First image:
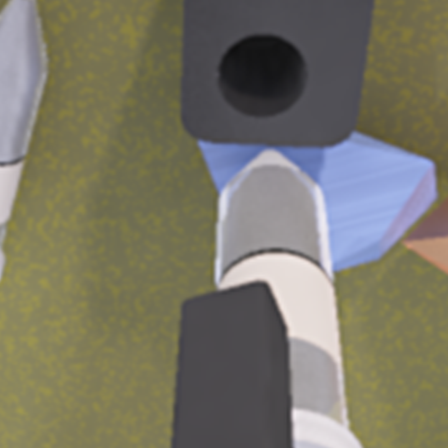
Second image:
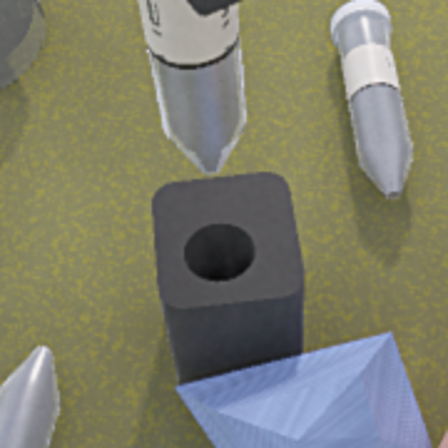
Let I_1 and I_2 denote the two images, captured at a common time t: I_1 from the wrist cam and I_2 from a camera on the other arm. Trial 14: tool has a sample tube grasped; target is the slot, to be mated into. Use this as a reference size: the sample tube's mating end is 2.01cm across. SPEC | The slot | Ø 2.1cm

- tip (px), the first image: [269, 160]
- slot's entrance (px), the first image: [262, 76]
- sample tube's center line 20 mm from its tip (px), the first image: [271, 215]
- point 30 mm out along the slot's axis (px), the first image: [267, 137]
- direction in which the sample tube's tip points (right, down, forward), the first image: [0.01, -0.63, 0.78]
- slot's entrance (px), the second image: [219, 252]
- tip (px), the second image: [211, 167]
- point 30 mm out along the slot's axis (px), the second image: [212, 185]
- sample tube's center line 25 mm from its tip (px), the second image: [201, 99]
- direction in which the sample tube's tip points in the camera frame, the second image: [0.06, 0.52, 0.86]
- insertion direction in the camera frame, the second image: [0.04, 0.54, 0.84]
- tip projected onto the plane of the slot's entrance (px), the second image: [220, 254]
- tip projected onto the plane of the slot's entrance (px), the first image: [263, 80]
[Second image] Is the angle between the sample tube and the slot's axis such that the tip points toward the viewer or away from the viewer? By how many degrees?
away, 2°
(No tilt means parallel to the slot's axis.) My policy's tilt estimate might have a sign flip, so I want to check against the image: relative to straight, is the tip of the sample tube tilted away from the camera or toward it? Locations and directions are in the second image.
The tip is tilted away from the camera.
